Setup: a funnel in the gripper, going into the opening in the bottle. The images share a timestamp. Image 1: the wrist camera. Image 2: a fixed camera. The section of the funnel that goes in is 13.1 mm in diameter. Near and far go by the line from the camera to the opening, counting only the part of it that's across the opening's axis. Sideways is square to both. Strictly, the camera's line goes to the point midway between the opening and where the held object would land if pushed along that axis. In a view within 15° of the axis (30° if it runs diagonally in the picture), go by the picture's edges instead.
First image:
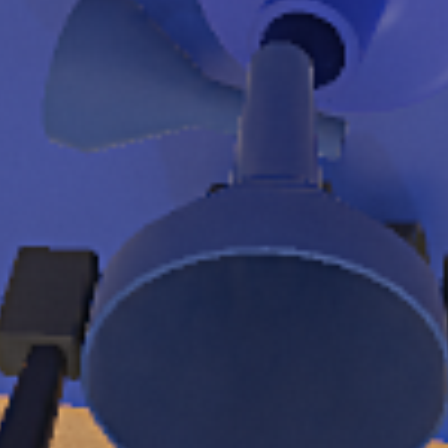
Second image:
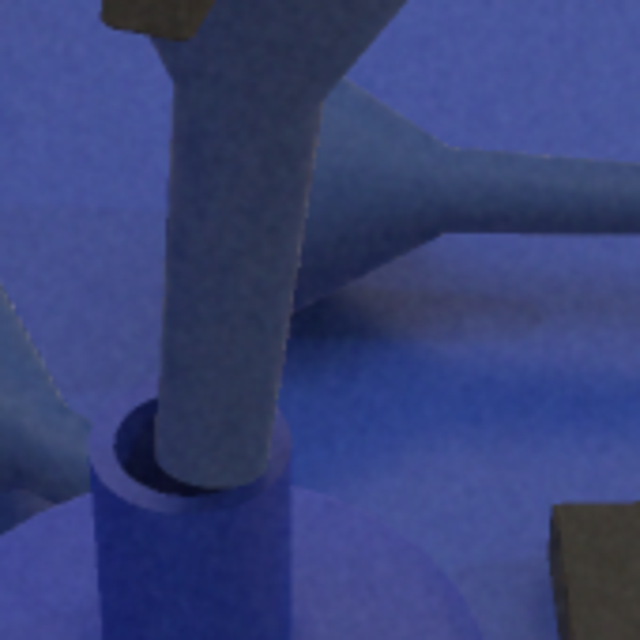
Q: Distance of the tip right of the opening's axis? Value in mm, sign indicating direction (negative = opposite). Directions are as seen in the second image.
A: +2
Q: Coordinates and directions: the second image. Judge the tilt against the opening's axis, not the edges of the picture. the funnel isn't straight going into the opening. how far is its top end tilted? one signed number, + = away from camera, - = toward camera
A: +12°
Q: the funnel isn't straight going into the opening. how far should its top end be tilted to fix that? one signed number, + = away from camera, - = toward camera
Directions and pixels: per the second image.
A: -12°
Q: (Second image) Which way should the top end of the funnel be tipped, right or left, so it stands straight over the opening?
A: It should be tipped left.
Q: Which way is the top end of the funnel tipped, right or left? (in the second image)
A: It's tipped right.
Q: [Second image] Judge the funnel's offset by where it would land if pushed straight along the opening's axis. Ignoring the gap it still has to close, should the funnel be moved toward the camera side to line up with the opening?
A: No
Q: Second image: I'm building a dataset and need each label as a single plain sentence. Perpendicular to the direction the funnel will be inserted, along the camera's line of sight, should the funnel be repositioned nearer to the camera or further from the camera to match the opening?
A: It should be repositioned further from the camera.
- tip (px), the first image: [280, 69]
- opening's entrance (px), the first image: [302, 51]
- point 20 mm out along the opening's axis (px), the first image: [272, 108]
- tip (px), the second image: [211, 457]
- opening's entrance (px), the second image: [190, 442]
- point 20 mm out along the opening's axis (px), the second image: [183, 281]
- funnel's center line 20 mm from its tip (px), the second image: [230, 268]
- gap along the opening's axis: 2 mm
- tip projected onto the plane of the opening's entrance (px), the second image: [212, 471]
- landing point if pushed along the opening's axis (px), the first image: [283, 64]
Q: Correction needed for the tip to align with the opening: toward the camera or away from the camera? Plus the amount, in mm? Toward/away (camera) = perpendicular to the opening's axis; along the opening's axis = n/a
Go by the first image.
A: toward, 4 mm
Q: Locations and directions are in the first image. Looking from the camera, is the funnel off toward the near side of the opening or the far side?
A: Far side
